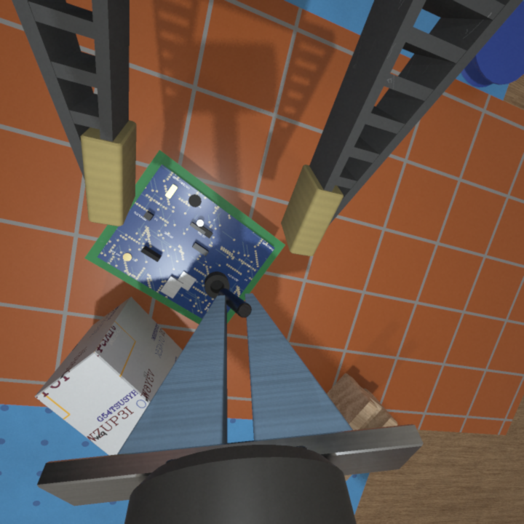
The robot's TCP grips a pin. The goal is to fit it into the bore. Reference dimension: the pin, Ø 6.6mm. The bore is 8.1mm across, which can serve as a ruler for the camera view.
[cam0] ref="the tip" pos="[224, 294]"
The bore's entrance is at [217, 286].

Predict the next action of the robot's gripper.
Tilt the pin's back end 11° to the left and 4° away from the viewer, pivoting on its tip. Move the pin 2.8 mm to the left. Then slide it straight in.
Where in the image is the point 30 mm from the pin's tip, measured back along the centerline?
[241, 307]
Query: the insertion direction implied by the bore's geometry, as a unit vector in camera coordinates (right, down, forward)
[-0.21, -0.22, 0.95]
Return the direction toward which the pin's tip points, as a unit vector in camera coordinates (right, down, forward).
[-0.38, -0.10, 0.92]
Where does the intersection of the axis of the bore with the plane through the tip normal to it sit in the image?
[219, 295]
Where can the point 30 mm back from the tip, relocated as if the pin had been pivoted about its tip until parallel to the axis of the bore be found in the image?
[229, 315]
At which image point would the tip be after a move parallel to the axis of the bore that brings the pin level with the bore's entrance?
[221, 285]
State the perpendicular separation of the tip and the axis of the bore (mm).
2.8 mm
